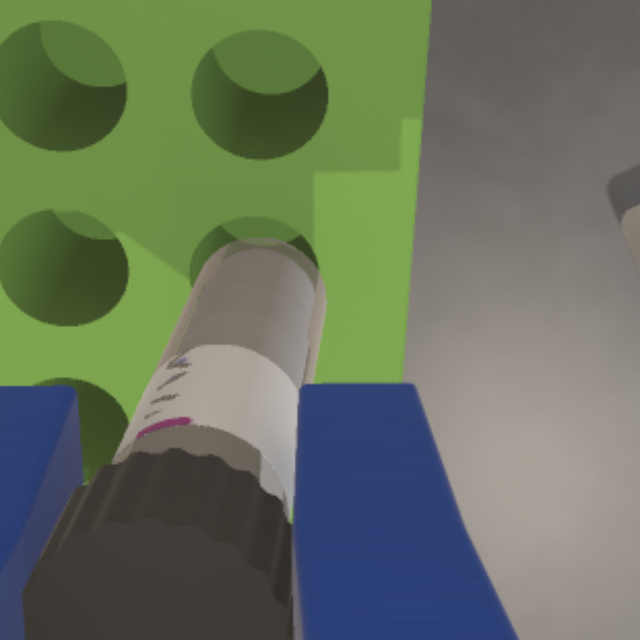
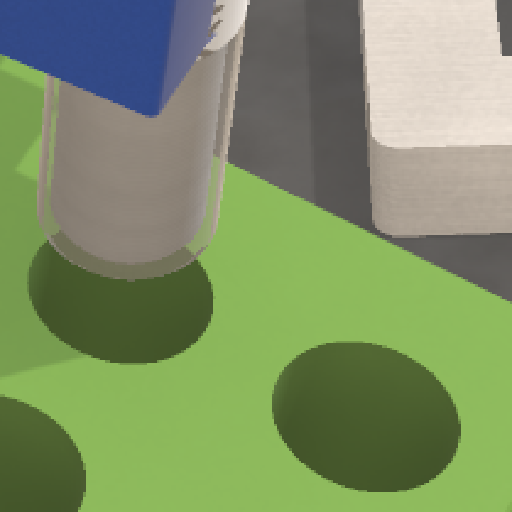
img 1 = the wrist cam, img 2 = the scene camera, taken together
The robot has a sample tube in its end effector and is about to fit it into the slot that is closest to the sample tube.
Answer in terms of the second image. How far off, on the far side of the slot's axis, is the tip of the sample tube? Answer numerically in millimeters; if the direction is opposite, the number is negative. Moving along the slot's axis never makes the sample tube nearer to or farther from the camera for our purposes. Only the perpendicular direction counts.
+1.6
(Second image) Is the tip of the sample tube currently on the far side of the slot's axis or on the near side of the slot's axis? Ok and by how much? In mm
Far side, 1.6 mm
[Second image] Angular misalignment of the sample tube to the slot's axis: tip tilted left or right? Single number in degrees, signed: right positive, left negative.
+5
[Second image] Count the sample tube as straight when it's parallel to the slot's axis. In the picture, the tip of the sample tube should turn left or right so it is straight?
left
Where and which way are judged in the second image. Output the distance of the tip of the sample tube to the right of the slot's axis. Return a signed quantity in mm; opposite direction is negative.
-1.0
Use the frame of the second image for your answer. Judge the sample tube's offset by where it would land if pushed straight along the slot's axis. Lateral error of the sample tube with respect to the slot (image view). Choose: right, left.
Left
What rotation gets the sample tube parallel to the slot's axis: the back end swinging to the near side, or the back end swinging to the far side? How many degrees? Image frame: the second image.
Far side, 3 deg
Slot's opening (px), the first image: (254, 275)
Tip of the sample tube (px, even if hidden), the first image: (262, 295)
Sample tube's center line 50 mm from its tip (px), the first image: (167, 595)
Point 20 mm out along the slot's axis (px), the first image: (242, 367)
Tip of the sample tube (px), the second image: (126, 215)
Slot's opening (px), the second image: (120, 290)
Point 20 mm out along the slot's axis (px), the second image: (161, 128)
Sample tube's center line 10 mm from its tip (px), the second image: (135, 136)
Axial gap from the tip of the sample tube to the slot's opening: 7.3 mm
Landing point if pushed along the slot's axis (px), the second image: (112, 273)
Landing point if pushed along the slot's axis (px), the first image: (265, 265)
